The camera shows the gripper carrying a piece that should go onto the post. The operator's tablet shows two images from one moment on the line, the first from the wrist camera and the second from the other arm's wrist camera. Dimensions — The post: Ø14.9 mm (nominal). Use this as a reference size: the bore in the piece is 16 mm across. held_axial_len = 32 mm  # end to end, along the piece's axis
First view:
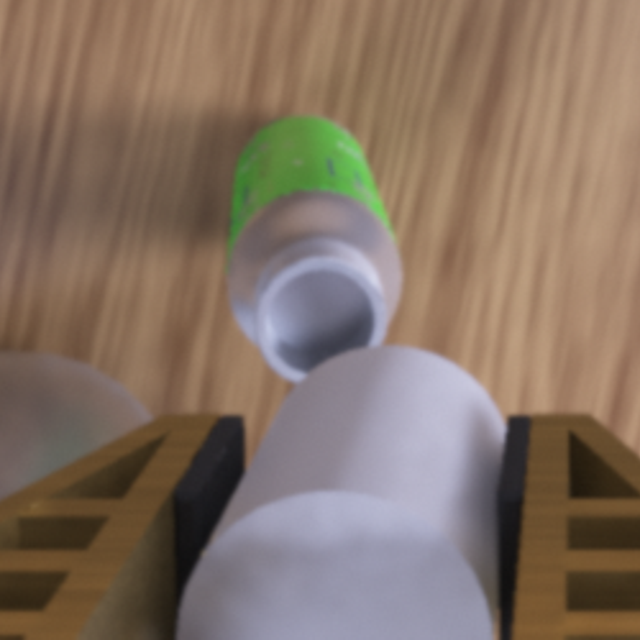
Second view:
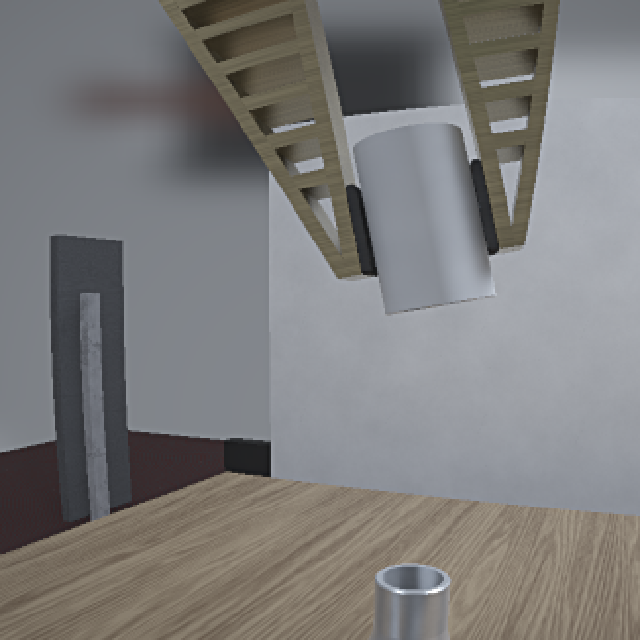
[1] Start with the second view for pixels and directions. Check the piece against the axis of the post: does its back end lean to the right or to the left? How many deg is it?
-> Left, 11°
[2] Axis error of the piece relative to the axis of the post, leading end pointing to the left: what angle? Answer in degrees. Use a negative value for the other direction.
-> -11
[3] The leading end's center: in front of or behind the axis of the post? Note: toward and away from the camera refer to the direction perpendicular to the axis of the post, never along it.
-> Behind
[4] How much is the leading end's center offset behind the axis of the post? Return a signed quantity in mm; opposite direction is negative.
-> 0.8
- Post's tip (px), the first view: (320, 322)
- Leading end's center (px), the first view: (389, 464)
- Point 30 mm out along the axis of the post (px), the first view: (331, 401)
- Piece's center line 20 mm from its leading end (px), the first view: (357, 567)
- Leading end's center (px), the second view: (440, 306)
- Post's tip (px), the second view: (412, 577)
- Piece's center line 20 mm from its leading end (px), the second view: (420, 199)
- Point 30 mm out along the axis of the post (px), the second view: (417, 425)
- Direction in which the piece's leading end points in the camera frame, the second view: [0.19, 0.97, 0.14]
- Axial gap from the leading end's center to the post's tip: 52.0 mm
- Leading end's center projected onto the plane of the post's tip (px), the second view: (432, 576)
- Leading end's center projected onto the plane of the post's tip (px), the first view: (355, 310)
